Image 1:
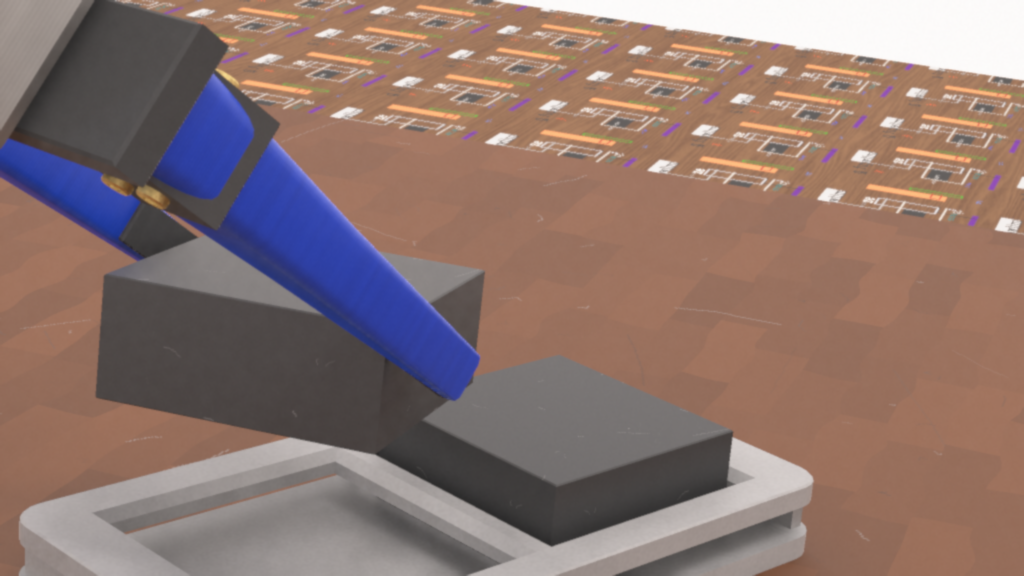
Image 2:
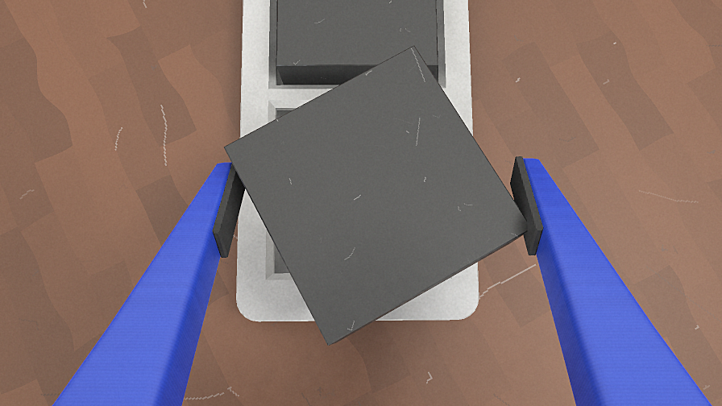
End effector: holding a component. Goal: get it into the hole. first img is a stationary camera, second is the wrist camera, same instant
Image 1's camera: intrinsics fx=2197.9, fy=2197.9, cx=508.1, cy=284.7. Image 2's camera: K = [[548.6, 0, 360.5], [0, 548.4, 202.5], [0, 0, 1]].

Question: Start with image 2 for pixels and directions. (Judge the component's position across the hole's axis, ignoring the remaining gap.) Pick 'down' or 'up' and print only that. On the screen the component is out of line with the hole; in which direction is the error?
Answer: down
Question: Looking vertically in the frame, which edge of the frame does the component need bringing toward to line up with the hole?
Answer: The top edge
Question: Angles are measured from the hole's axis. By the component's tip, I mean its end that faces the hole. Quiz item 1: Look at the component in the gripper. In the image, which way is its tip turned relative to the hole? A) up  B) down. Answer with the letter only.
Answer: B
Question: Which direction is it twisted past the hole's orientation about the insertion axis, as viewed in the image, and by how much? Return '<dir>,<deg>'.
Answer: counterclockwise,29
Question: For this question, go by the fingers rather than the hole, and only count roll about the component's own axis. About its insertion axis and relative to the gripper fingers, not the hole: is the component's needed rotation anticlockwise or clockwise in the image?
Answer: clockwise
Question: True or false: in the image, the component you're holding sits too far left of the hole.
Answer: False
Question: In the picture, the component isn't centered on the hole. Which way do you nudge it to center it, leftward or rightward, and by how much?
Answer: Leftward, 4 mm
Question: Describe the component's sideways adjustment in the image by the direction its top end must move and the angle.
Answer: Right, 3°
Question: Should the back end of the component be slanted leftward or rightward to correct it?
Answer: It should be slanted rightward.
